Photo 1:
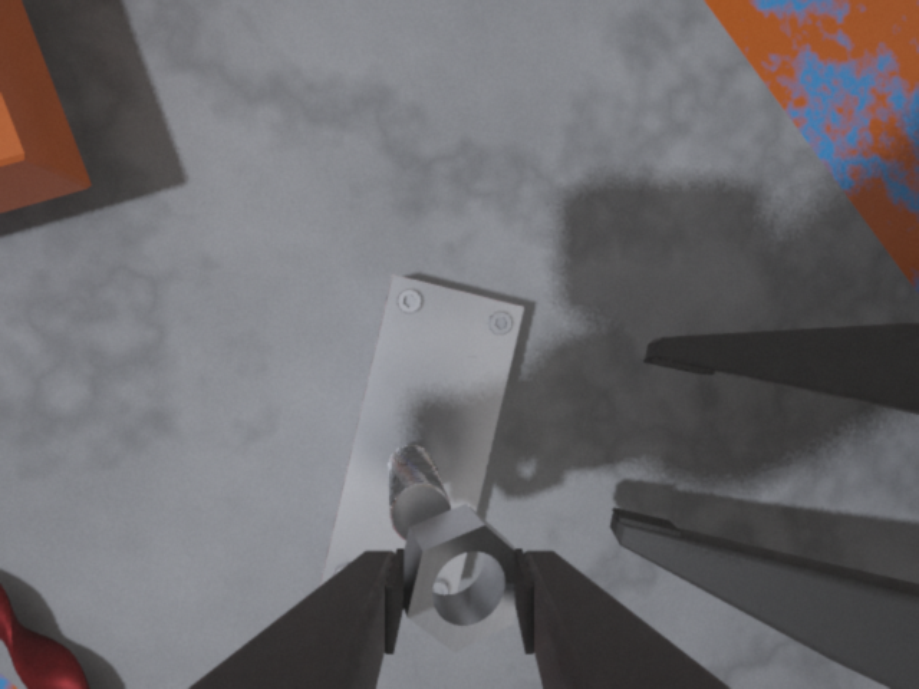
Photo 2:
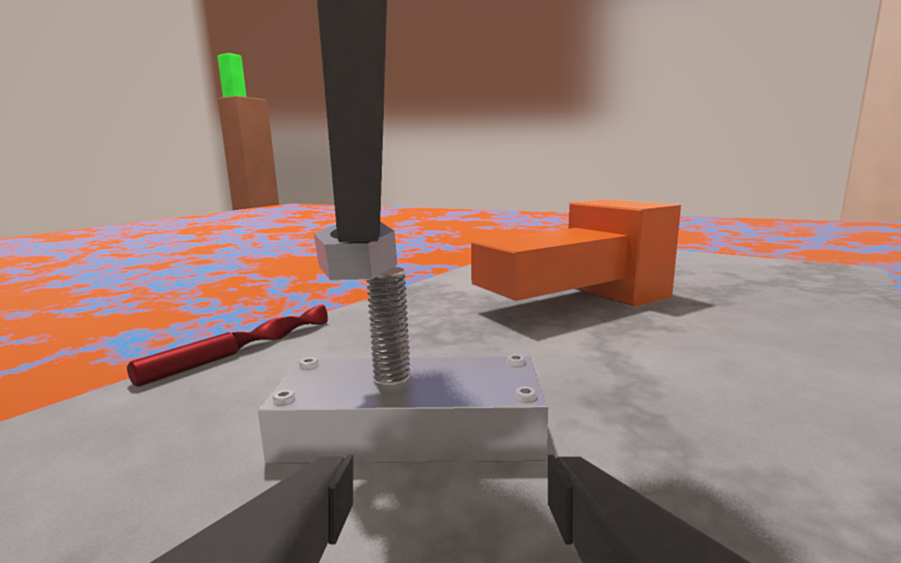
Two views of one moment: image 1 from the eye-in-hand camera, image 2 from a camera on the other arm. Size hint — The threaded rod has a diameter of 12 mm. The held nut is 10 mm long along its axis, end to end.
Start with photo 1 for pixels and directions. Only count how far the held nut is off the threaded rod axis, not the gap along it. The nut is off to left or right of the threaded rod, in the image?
Right
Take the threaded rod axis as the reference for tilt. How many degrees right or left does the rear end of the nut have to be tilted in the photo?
8° left.
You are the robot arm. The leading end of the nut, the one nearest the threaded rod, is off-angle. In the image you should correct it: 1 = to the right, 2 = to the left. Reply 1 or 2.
1
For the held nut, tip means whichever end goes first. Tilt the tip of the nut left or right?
Right
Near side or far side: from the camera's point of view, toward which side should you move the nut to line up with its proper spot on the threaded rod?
Near side
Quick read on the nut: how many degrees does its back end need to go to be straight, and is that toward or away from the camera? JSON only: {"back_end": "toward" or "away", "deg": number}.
{"back_end": "toward", "deg": 5}
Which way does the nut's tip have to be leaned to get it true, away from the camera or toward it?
Away
